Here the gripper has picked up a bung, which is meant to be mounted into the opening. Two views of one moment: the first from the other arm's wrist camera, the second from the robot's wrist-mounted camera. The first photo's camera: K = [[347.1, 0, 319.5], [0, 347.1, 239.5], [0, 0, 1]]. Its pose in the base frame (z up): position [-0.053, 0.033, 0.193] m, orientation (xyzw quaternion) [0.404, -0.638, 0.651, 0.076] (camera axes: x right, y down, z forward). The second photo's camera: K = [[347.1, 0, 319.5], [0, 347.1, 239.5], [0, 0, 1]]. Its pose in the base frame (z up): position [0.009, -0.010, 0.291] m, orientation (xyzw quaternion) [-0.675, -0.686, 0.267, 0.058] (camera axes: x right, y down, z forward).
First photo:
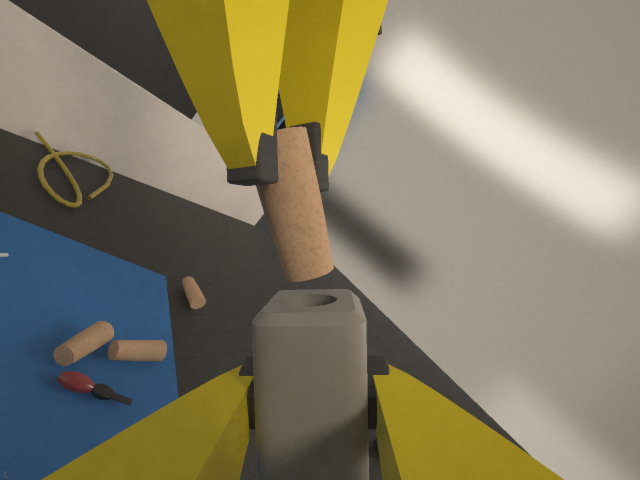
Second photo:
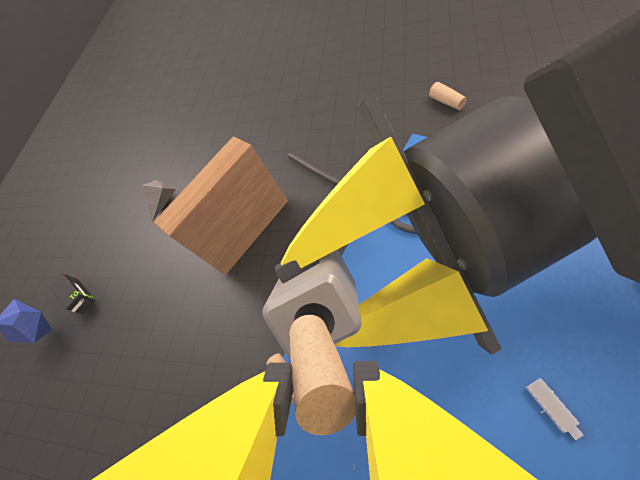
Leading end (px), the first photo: (310, 273)
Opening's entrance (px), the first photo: (307, 299)
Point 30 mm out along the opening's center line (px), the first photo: (304, 187)
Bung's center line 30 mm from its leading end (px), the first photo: (282, 163)
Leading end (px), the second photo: (308, 331)
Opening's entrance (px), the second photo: (314, 322)
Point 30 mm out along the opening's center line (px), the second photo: (307, 366)
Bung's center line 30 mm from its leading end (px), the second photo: (322, 391)
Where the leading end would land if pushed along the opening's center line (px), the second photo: (309, 322)
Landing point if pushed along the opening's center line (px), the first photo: (310, 298)
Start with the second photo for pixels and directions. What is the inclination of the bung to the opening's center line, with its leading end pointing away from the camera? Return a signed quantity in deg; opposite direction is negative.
-5
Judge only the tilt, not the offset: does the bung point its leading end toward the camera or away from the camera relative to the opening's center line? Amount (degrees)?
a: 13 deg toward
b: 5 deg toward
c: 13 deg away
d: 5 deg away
b
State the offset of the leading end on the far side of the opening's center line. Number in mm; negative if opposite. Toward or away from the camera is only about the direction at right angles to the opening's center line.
0
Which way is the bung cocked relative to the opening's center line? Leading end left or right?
Left
